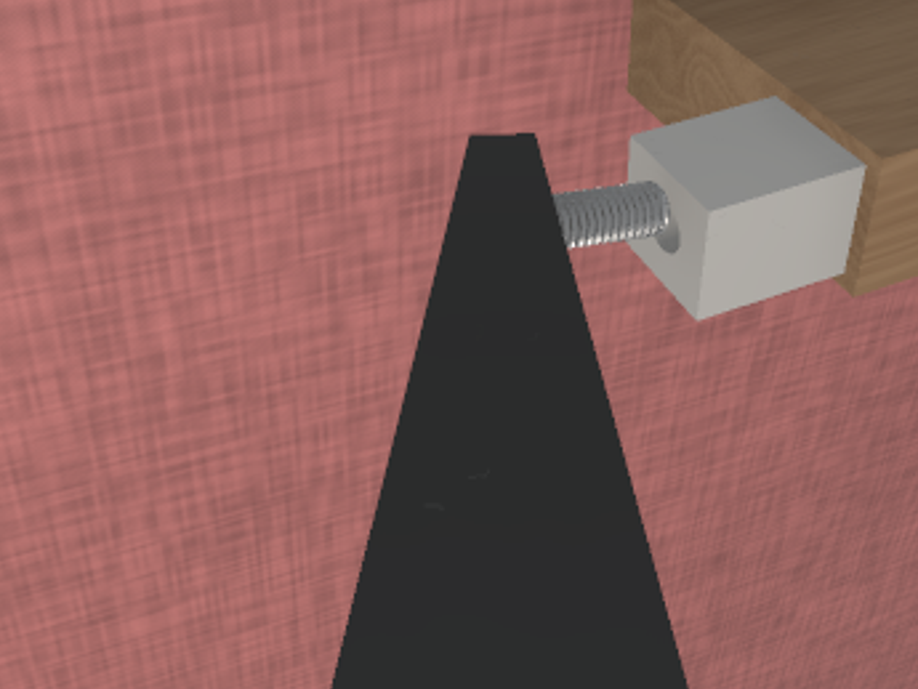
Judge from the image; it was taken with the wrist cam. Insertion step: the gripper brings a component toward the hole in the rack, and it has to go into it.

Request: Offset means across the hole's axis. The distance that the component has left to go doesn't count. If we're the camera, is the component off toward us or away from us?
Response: toward us
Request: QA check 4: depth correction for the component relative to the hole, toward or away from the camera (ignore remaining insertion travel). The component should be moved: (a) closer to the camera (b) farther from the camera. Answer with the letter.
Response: b
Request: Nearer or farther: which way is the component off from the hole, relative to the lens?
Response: Nearer
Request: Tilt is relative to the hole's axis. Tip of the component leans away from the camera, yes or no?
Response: Yes
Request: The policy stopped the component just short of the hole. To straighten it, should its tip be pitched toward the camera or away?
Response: Its tip should be pitched toward the camera.
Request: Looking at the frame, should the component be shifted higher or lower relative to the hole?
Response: Lower
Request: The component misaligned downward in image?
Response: No
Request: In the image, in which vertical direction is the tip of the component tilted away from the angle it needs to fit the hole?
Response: Down
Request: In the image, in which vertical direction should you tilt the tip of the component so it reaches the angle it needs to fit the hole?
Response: Up
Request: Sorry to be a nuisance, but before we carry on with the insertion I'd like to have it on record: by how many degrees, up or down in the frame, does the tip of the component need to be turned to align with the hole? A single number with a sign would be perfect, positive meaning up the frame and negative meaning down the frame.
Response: +7°
